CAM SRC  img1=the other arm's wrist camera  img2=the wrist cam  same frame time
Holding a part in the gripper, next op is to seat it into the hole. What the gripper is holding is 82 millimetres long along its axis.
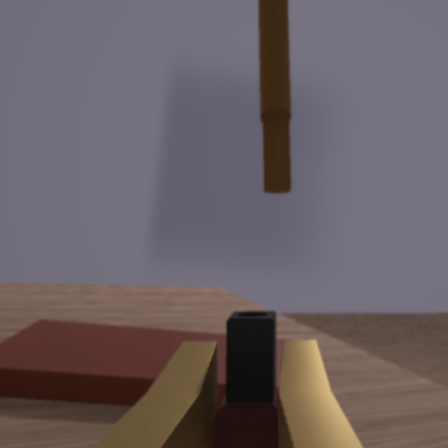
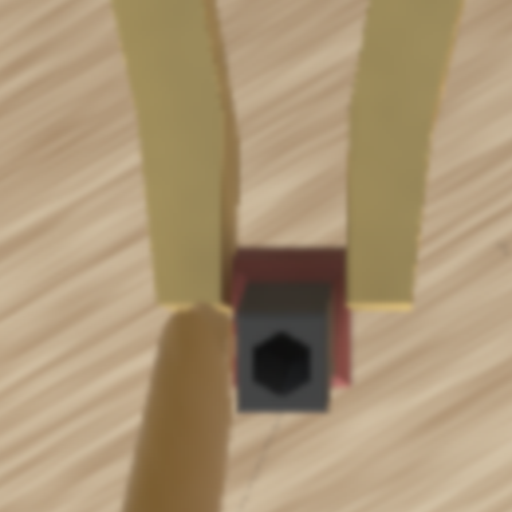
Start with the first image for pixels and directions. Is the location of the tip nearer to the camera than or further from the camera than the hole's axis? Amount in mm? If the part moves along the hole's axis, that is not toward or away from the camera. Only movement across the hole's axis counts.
Nearer, 7.7 mm

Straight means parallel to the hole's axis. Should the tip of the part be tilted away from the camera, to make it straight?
Yes

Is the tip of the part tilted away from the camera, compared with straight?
No

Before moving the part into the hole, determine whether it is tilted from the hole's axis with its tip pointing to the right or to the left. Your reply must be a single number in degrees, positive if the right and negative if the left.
+1

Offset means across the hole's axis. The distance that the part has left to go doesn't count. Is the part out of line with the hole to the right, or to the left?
right

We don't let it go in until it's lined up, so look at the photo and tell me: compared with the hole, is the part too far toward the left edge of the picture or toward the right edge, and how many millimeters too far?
Toward the right edge, 4.0 mm

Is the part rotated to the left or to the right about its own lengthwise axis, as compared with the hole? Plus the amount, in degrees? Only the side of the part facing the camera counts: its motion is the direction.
Right, 5°
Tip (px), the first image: (277, 191)
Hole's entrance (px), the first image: (252, 314)
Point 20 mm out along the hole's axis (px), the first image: (253, 196)
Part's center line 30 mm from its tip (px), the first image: (273, 17)
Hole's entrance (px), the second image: (281, 364)
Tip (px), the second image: (203, 331)
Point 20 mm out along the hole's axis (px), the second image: (266, 428)
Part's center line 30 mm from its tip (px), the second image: (175, 503)
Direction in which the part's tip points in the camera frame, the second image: [-0.05, -0.16, 0.99]
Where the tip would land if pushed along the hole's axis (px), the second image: (227, 276)
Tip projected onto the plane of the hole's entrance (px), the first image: (276, 321)
